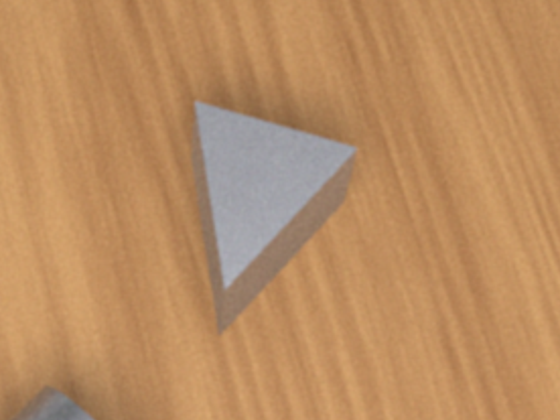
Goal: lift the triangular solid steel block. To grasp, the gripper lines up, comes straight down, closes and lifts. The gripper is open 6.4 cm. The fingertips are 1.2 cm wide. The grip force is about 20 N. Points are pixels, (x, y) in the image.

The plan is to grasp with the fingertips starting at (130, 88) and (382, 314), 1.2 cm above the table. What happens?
It's held firmly, and lifts cleanly.
